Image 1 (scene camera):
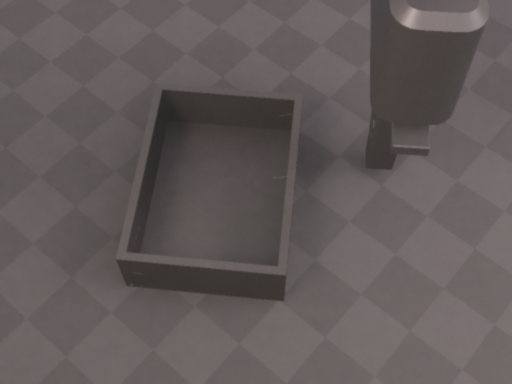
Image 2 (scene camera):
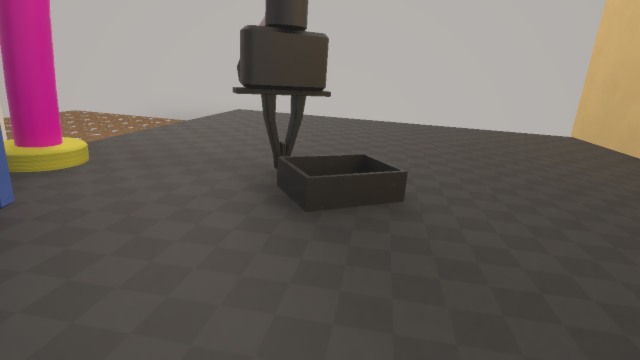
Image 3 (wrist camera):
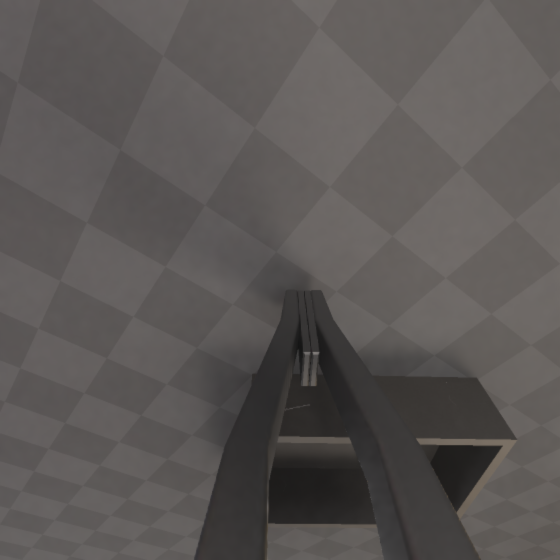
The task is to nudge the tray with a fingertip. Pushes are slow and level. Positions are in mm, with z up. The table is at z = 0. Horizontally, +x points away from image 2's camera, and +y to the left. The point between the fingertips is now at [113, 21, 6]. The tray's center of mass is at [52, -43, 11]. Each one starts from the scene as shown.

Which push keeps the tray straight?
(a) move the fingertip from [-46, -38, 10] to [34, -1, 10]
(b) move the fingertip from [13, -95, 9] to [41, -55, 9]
(b)

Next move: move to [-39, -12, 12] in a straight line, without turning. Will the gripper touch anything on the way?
Yes.

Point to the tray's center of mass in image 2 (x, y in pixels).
[339, 182]

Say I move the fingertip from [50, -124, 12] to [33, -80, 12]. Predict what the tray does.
It slides, and turns clockwise by about 15° (seen from above).

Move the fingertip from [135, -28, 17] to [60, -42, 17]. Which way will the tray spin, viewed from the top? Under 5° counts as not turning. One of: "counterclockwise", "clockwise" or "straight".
straight

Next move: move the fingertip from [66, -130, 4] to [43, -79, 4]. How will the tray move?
It slides, and turns clockwise by about 10° (seen from above).

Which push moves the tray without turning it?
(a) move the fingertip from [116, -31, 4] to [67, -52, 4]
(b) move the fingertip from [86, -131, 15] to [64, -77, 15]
(b)

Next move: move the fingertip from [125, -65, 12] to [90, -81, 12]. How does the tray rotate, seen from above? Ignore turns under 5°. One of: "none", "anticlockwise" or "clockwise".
clockwise

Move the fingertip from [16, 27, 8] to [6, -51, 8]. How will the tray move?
It slides, and turns counterclockwise by about 40° (seen from above).

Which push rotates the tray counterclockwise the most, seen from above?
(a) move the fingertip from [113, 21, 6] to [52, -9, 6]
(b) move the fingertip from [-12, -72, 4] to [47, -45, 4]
(a)

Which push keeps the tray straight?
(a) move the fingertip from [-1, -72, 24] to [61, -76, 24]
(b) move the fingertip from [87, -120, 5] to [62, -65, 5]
(b)
